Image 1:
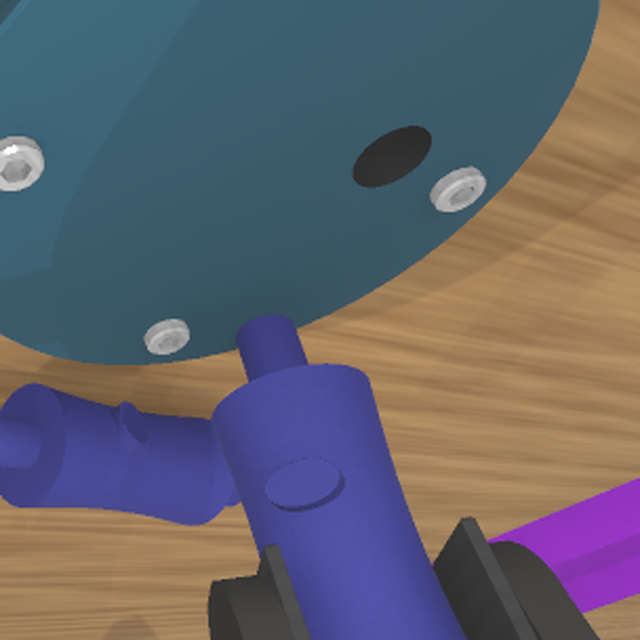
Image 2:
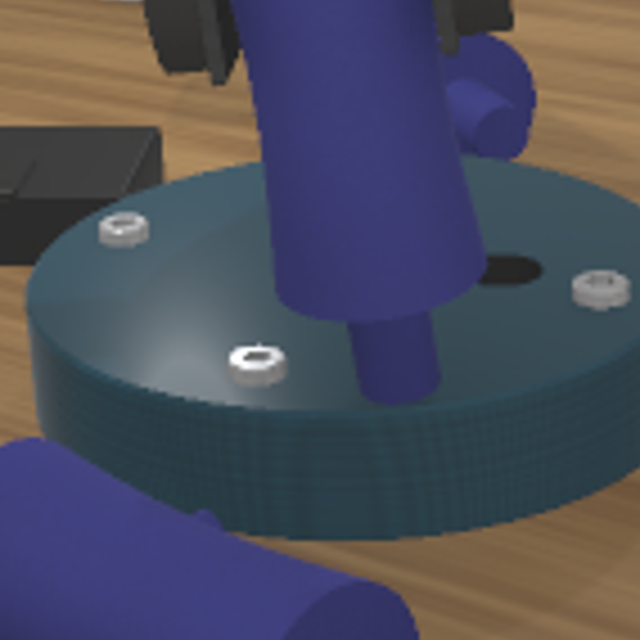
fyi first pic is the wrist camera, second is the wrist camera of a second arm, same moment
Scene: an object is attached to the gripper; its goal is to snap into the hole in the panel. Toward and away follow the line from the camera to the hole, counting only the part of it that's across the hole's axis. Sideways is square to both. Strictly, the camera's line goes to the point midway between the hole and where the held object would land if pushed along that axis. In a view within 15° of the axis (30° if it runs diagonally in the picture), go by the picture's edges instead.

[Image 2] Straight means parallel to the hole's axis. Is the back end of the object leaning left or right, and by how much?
Left, 6°
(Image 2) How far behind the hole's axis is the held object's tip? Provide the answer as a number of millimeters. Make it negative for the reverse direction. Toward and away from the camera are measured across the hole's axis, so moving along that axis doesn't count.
-28
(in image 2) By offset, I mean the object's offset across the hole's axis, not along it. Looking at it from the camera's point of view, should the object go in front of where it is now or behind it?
behind
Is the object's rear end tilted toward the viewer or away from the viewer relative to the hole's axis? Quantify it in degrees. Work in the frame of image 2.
toward, 2 degrees
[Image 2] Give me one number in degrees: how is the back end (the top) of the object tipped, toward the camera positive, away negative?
+2°
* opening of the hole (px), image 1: (391, 157)
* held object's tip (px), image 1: (264, 330)
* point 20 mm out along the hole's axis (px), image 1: (486, 294)
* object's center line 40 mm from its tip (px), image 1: (361, 621)
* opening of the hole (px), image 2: (502, 270)
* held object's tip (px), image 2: (400, 385)
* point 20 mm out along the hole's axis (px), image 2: (493, 92)
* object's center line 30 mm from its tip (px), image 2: (349, 96)
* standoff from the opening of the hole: 1 mm
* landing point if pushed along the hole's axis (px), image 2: (400, 390)
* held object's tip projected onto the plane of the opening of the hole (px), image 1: (262, 327)
